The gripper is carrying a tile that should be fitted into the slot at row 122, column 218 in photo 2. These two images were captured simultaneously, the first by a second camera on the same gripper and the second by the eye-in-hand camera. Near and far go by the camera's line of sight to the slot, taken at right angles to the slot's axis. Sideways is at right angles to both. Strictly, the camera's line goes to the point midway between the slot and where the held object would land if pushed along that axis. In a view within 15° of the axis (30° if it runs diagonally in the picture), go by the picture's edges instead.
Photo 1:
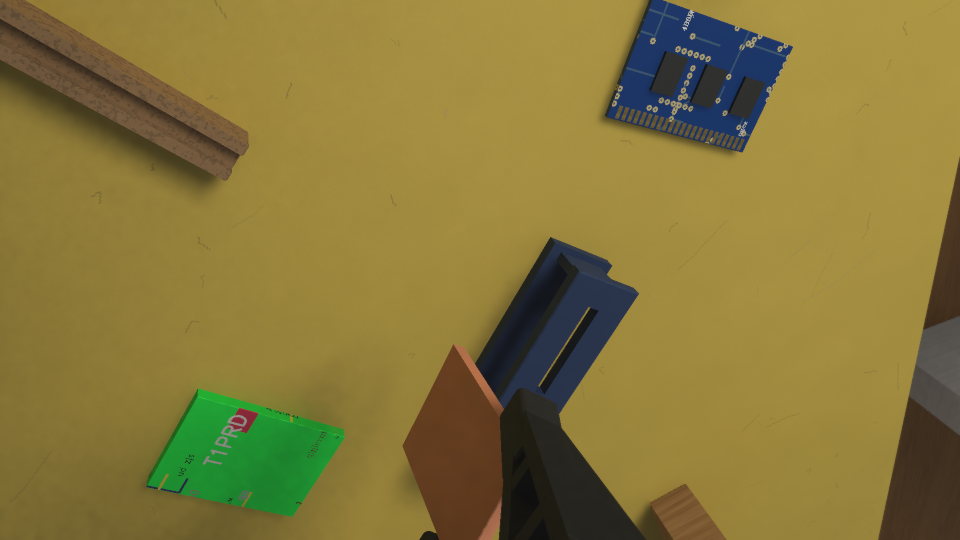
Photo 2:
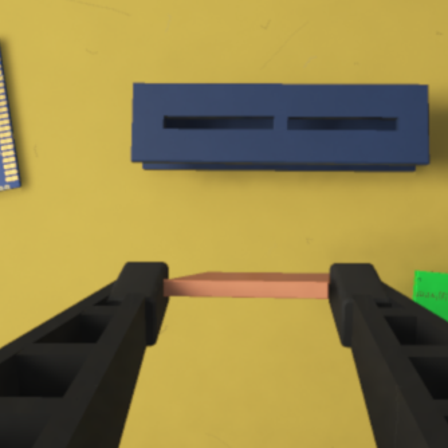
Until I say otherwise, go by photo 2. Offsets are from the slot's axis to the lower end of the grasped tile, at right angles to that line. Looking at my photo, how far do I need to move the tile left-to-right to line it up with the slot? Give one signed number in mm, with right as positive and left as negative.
-13.7 mm
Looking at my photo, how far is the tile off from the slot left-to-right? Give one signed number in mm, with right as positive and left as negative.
+13.7 mm
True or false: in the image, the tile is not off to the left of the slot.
True
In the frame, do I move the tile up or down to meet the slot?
up
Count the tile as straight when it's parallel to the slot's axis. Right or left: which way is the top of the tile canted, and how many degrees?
Left, 6 degrees
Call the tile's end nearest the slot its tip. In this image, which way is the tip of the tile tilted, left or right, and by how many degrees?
Right, 6 degrees
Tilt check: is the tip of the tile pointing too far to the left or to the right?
right
